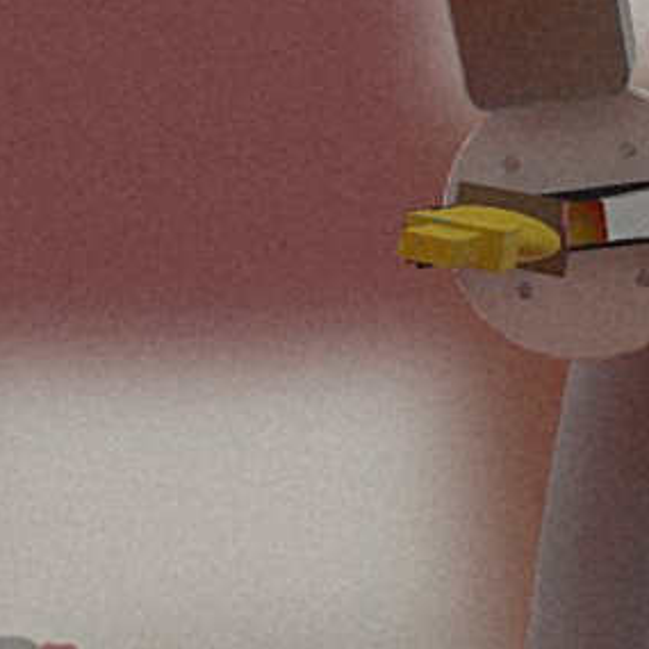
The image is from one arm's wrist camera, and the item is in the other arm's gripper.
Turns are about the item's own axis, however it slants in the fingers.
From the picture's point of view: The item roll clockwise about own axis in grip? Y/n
yes
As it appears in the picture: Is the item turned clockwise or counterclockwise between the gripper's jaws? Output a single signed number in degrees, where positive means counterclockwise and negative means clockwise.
-17.3
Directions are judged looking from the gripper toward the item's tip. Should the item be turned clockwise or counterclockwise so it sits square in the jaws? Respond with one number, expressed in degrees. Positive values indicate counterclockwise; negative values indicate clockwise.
-17.3
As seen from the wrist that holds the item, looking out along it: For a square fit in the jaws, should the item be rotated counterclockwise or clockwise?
clockwise
